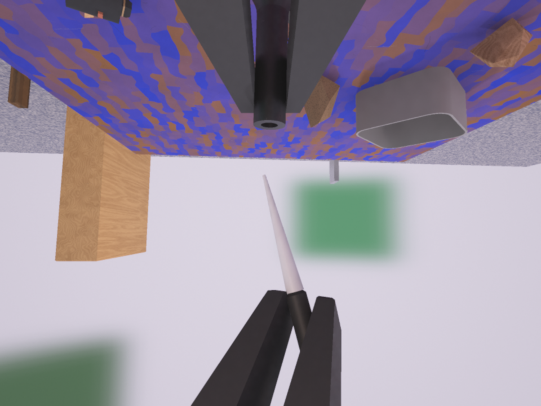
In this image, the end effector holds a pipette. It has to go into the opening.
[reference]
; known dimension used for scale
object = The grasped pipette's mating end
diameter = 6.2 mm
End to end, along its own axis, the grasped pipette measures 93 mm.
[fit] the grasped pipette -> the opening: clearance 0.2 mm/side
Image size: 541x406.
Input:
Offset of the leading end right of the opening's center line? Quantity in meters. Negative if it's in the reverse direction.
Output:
-0.0014
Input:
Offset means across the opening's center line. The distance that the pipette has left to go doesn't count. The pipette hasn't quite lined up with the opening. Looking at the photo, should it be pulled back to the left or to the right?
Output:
It should be pulled back to the right.
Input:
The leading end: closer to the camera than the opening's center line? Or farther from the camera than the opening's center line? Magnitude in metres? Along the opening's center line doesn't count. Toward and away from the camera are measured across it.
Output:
closer, 0.0039 m
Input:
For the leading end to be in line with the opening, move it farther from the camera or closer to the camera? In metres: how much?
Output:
farther, 0.0039 m
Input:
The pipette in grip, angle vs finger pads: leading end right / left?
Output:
left
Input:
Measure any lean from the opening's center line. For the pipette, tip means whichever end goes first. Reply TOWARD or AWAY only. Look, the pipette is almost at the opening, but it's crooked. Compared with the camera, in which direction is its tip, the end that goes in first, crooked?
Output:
AWAY
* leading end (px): [264, 175]
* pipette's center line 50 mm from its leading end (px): [301, 313]
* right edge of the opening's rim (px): [277, 125]
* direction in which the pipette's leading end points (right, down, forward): [-0.25, -0.94, 0.25]
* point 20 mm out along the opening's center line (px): [267, 176]
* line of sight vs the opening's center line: 73 degrees
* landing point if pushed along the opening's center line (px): [265, 121]
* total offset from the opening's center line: 0.0042 m
